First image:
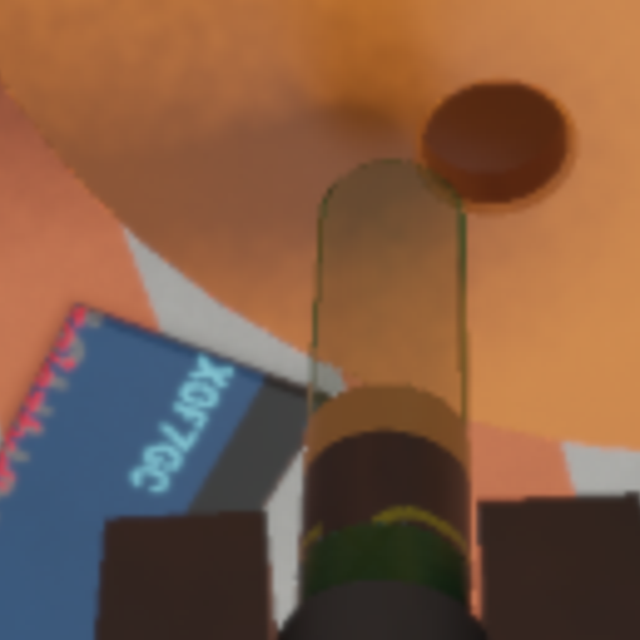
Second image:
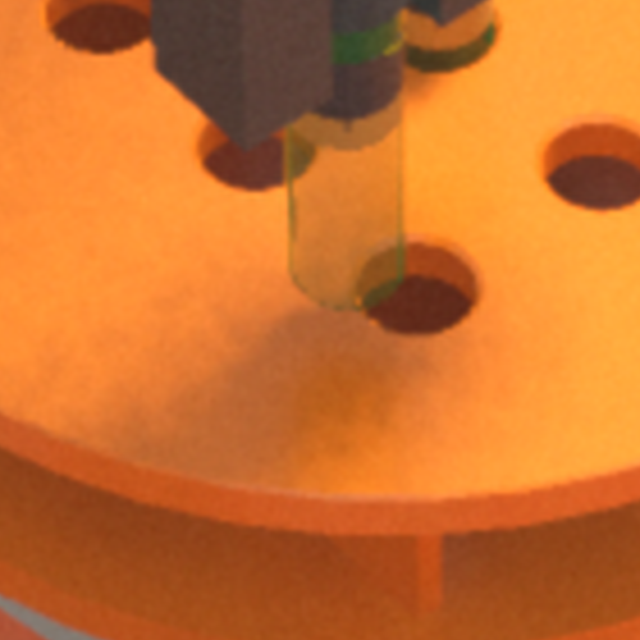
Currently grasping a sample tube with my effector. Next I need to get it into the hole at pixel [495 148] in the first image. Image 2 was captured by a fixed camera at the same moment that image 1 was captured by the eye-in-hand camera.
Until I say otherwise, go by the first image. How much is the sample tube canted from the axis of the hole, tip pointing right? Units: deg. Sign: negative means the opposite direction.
+4
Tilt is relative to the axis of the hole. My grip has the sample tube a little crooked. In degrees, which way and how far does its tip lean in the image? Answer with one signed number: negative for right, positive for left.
-4°
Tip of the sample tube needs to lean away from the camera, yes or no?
Yes
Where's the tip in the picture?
(392, 211)
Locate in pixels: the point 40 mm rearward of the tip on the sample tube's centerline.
(383, 602)
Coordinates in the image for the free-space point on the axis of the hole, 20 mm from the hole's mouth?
(517, 297)
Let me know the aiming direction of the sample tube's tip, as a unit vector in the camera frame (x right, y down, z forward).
[0.06, -0.62, 0.78]
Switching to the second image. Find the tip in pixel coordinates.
(347, 267)
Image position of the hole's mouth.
(416, 284)
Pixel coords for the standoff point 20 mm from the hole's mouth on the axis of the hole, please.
(416, 143)
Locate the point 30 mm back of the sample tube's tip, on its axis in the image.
(344, 72)
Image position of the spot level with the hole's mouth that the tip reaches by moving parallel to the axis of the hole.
(347, 326)
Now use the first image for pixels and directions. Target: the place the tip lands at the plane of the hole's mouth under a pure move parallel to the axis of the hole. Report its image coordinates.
(387, 151)
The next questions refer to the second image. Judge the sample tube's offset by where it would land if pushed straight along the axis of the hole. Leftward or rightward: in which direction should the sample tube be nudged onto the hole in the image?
Rightward
